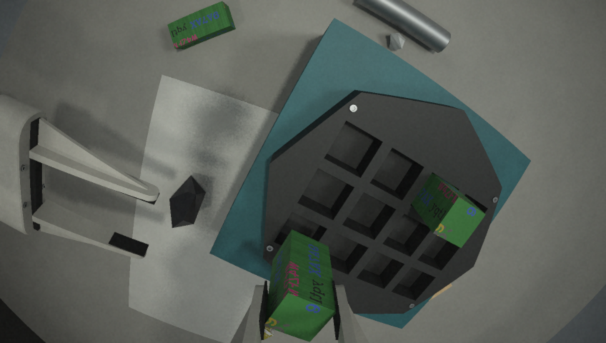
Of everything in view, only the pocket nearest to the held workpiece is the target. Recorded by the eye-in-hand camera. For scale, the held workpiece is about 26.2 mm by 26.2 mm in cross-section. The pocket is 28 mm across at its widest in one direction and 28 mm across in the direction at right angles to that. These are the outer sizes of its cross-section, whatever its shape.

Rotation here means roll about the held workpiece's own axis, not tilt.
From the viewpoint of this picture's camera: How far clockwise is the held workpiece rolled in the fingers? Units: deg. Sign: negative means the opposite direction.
29
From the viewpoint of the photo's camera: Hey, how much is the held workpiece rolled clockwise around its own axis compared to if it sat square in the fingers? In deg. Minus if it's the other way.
29
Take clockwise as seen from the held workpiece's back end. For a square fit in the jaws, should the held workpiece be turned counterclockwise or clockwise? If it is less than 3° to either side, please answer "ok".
Counterclockwise
